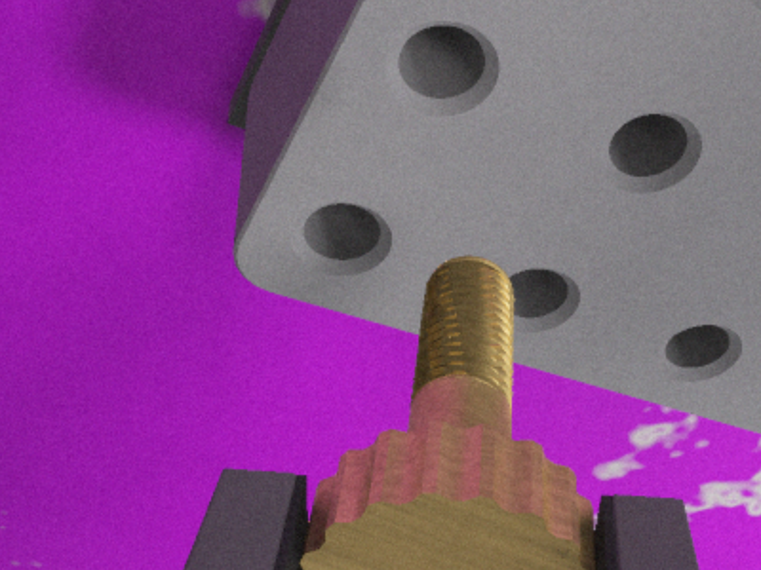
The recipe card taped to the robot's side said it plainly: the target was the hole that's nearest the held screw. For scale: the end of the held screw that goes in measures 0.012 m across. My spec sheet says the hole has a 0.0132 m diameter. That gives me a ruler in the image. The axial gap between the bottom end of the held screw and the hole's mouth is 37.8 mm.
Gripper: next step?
Swing the held screw's rear end 6° to the right and 13° away from the viewer, pivoting on its tip. Shift the held screw 0.5 mm to the left and 9.3 mm toward the viewer. Then guide it straight in.
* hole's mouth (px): (442, 70)
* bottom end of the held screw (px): (469, 291)
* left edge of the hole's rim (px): (399, 74)
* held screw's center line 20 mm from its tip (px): (463, 383)
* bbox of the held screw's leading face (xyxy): [426, 254, 512, 326]
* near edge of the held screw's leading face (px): (466, 254)
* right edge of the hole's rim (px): (486, 66)
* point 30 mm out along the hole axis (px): (456, 201)
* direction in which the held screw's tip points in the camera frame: [0.01, -0.55, 0.83]
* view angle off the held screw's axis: 33°
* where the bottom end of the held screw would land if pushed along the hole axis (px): (451, 119)
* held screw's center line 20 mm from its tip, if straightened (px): (482, 408)
